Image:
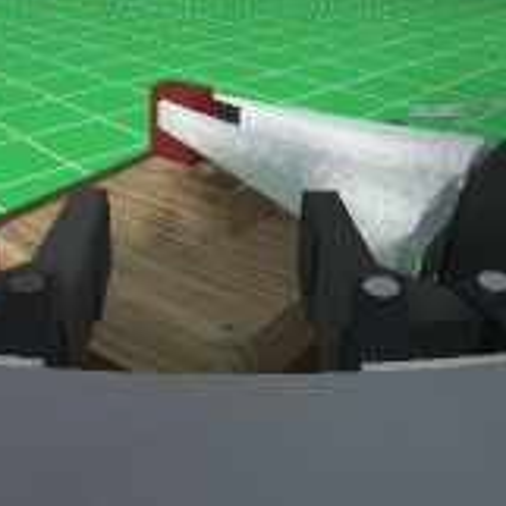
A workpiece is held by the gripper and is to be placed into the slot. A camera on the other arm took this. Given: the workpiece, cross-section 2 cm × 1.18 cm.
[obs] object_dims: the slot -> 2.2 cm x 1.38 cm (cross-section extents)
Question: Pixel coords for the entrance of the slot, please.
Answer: (213, 174)
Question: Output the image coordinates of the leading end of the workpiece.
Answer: (180, 156)
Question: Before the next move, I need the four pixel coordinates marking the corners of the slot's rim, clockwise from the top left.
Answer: (176, 173), (199, 161), (250, 175), (227, 188)
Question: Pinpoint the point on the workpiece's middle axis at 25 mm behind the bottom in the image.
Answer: (181, 90)
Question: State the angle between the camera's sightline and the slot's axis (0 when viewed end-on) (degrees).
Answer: 67°
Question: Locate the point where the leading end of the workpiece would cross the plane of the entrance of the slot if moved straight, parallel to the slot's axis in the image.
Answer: (180, 159)
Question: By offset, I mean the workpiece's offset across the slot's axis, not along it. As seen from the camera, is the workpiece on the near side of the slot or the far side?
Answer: far
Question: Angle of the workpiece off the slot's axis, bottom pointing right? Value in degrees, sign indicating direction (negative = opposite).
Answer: -1
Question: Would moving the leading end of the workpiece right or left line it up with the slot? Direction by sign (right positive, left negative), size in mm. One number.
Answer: 11.8
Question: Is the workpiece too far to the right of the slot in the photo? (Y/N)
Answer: N
